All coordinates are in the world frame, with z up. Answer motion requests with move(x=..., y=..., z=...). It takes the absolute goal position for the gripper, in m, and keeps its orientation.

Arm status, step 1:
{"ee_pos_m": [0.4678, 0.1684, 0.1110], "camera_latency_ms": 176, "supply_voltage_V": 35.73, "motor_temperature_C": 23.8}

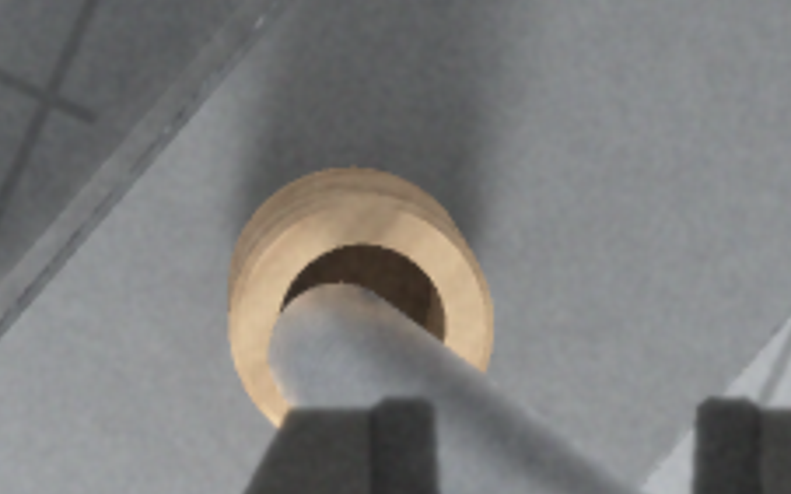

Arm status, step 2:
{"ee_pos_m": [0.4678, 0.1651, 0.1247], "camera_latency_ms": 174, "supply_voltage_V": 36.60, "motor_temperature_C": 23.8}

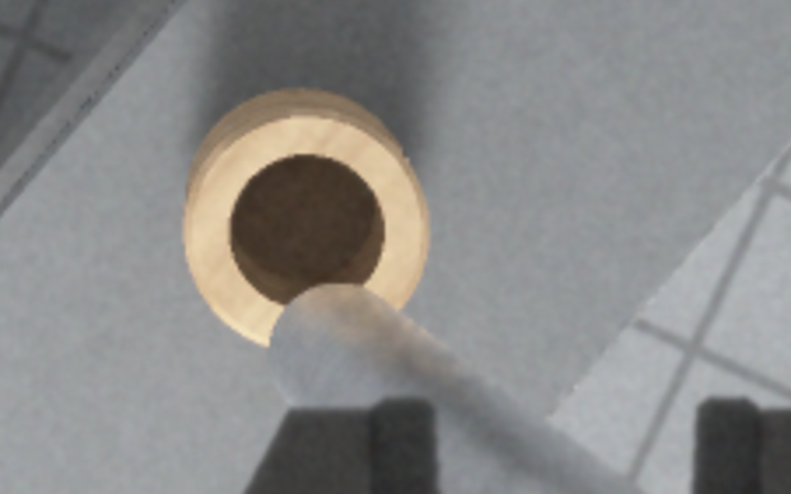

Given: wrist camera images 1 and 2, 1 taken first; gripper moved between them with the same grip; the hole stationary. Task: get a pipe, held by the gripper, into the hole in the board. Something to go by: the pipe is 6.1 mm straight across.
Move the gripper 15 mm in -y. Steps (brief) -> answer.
Now at [0.4678, 0.1651, 0.1247]
Move by [0.0000, -0.0150, 0.0000]
x: 0.4678 + 0.0000 = 0.4678
y: 0.1651 - 0.0150 = 0.1501
z: 0.1247 + 0.0000 = 0.1247
=> move(x=0.4678, y=0.1501, z=0.1247)
